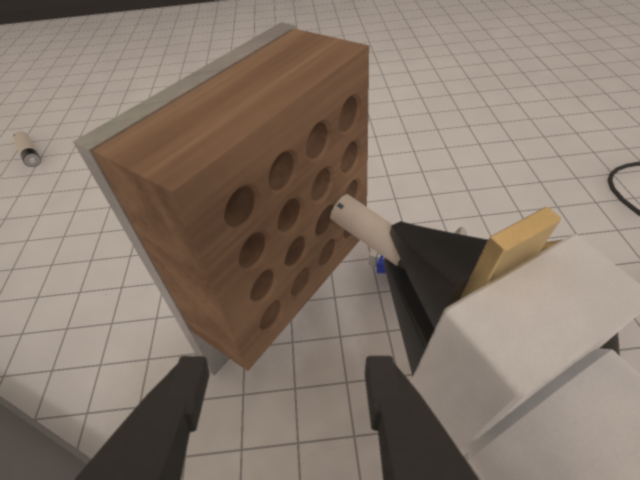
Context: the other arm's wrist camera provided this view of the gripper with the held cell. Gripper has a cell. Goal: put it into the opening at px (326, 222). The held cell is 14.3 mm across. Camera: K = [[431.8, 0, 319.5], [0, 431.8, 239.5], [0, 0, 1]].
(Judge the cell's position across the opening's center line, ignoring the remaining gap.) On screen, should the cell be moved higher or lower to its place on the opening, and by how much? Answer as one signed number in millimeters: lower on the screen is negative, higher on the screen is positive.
-9 mm
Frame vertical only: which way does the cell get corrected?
Toward the bottom
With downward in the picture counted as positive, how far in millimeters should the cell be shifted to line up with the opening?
+9 mm
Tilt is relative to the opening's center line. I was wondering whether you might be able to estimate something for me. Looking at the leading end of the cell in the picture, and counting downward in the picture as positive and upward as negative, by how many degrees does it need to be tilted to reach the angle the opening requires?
+10°
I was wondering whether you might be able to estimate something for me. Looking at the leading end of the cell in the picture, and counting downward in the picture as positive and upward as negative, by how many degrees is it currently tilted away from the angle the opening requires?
-10°
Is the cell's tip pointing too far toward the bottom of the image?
No
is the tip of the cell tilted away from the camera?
no
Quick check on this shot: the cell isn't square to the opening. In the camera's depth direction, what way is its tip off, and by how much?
Toward the camera, 8°
